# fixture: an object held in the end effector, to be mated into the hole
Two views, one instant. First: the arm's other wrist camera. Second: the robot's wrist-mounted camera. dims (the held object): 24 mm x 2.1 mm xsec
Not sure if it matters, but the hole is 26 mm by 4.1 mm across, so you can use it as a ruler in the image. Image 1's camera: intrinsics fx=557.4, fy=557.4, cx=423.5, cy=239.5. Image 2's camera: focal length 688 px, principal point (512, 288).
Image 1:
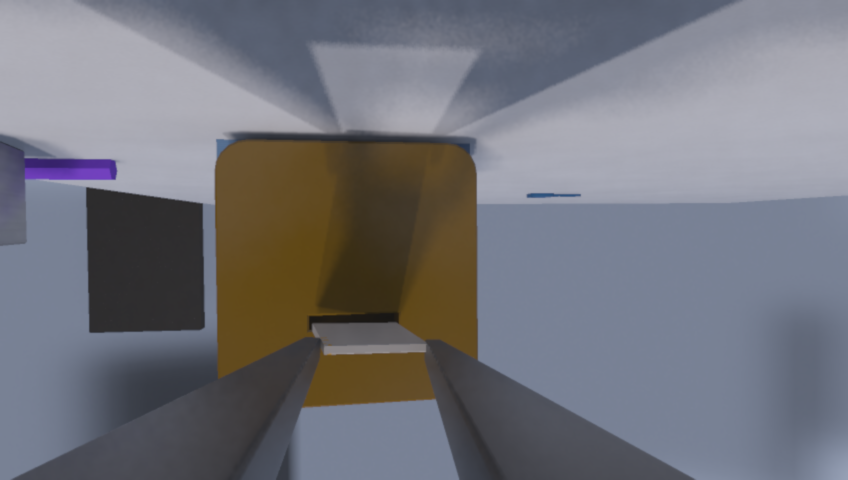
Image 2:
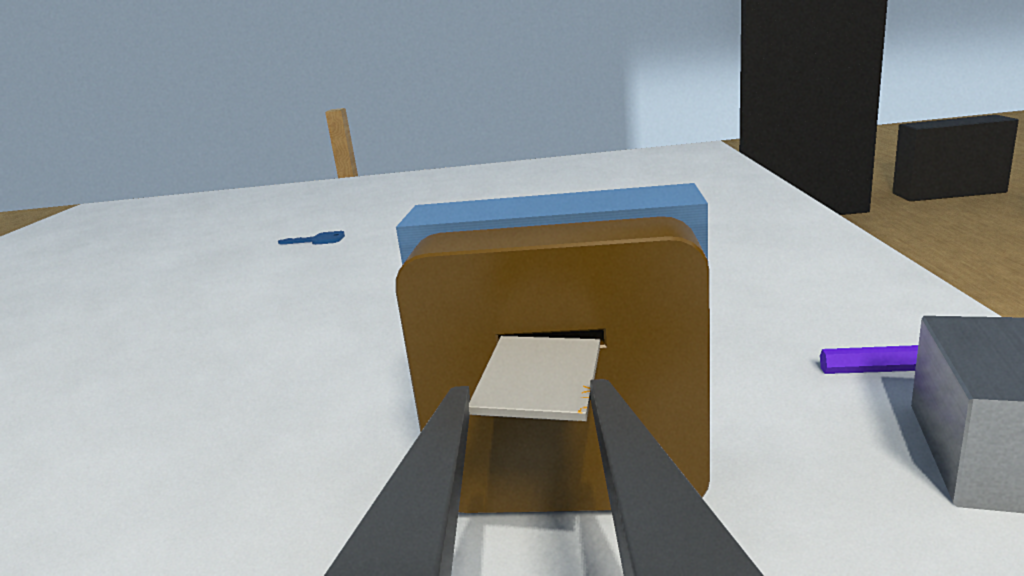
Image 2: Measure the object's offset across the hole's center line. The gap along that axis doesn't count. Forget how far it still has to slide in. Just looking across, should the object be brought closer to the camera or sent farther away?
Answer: farther away

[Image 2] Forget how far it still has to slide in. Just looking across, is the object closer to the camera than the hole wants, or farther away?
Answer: closer

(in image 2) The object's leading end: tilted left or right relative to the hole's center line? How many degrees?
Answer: right, 6°

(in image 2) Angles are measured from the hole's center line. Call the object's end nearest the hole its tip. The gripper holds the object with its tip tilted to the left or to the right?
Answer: The tip is tilted to the right.

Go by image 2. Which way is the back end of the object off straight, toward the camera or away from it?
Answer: Away from the camera, by 2°.

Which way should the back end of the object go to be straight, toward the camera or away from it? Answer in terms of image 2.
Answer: Toward the camera, by 2°.

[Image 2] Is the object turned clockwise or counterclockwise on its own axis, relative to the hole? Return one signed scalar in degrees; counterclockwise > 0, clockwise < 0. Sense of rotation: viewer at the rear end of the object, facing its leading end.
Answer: -2
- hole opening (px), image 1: (354, 321)
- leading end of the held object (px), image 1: (355, 326)
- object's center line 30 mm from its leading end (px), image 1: (375, 347)
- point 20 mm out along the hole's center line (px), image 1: (358, 334)
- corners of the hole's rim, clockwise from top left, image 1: (308, 316), (399, 312), (399, 326), (308, 330)
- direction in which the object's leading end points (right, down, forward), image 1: [-0.28, -0.01, 0.96]
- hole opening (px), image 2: (550, 340)
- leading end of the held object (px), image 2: (549, 341)
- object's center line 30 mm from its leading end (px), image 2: (527, 408)
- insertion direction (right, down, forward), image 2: [0.10, -0.37, 0.93]
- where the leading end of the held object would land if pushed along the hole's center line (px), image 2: (550, 336)
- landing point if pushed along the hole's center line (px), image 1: (354, 325)
